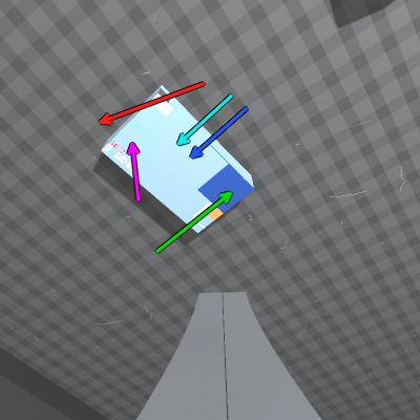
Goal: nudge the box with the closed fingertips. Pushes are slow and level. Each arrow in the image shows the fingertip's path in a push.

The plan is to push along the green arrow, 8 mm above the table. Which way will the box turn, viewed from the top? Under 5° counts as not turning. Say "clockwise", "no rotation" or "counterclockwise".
counterclockwise
